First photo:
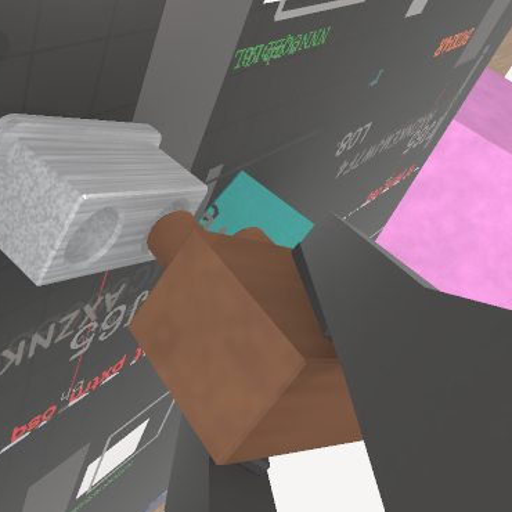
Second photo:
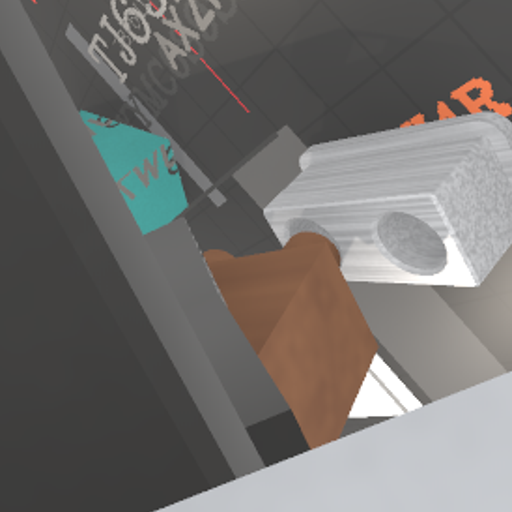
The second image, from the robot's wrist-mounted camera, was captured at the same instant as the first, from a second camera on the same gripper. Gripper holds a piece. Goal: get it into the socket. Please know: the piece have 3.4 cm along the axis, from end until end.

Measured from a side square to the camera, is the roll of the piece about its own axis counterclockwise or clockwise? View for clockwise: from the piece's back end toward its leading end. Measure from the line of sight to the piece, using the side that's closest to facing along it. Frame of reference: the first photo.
Counterclockwise

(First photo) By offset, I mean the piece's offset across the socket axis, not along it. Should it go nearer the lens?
Yes

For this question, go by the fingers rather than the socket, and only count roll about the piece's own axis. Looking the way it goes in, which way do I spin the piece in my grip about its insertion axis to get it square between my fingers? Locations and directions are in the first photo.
Clockwise

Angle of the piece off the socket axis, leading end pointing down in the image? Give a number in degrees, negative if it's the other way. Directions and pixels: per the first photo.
-8.8

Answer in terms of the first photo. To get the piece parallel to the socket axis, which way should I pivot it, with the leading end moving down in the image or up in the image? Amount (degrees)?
Down, 8.8°

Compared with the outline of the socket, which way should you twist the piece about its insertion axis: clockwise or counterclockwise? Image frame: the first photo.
Twist it counterclockwise.

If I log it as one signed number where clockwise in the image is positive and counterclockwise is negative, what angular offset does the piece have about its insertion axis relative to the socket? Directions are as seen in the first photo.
2.7°

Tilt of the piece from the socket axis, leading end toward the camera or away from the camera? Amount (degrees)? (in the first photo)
Away, 15.6°
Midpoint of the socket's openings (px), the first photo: (133, 232)
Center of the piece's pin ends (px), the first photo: (207, 237)
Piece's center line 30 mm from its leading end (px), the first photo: (330, 383)
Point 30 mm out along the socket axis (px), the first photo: (302, 379)
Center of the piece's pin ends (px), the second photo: (266, 260)
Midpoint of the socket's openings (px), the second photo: (356, 244)
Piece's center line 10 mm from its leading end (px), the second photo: (239, 299)
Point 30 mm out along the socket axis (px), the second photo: (216, 397)
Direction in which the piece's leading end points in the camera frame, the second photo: [0.53, -0.55, 0.65]
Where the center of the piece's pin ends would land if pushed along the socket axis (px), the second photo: (281, 245)
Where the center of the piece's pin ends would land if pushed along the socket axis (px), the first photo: (190, 223)

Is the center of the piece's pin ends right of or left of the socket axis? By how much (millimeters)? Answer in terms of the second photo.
Left, 7.7 mm

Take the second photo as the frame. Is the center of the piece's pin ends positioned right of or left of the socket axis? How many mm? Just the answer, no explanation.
Left, 7.7 mm
